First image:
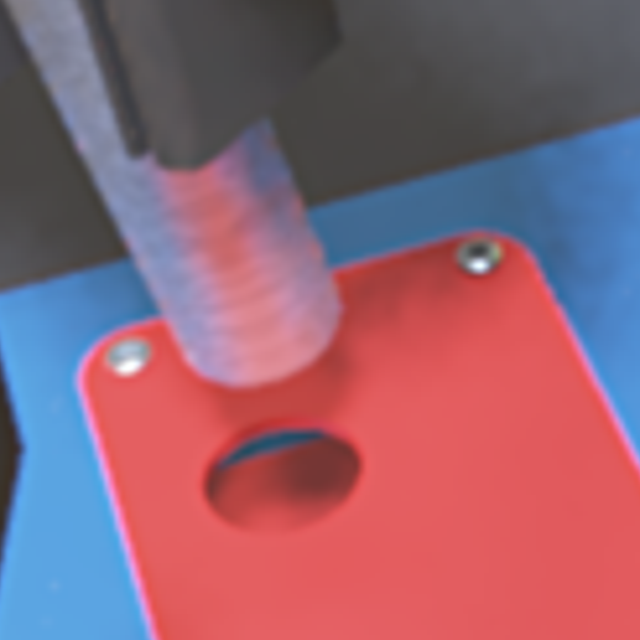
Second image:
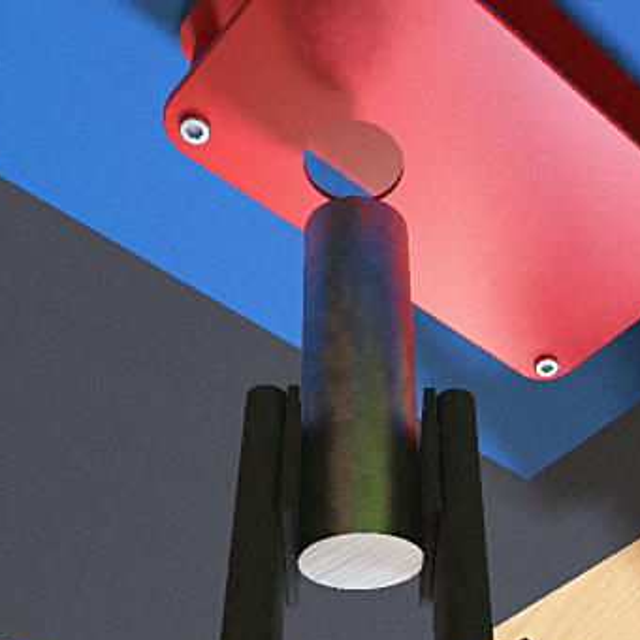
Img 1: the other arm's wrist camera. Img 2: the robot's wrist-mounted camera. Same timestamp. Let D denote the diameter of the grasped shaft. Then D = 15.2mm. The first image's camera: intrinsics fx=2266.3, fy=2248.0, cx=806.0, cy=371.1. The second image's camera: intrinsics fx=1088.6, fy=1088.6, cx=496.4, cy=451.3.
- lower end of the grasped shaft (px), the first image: (259, 319)
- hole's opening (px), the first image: (282, 473)
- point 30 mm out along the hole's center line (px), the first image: (223, 252)
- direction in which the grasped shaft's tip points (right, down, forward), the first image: [0.08, 0.59, 0.80]
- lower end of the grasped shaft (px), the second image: (356, 233)
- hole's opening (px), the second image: (353, 164)
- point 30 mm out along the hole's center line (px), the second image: (353, 285)
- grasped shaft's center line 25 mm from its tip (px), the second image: (358, 370)
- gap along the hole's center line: 20.2 mm
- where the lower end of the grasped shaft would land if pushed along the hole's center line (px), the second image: (356, 154)
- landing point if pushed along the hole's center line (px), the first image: (297, 463)
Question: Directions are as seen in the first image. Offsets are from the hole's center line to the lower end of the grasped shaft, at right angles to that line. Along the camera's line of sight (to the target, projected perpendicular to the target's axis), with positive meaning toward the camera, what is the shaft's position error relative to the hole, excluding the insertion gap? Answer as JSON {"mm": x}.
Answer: {"mm": -0.9}
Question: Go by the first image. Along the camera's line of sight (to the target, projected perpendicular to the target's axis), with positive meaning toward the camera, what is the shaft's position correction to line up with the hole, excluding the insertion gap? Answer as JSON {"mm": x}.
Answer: {"mm": 0.9}
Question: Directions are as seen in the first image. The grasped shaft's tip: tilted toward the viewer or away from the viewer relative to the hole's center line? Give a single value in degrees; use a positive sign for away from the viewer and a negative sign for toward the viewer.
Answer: 7
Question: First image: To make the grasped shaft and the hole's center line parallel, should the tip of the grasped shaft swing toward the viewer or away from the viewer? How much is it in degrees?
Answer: 7° toward
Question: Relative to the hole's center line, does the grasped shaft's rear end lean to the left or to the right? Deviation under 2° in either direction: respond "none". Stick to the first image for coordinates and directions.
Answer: left
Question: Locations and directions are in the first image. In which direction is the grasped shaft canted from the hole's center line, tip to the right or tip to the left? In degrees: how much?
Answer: 6° right
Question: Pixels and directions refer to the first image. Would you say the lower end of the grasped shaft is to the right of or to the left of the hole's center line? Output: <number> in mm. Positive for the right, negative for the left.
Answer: 1.6
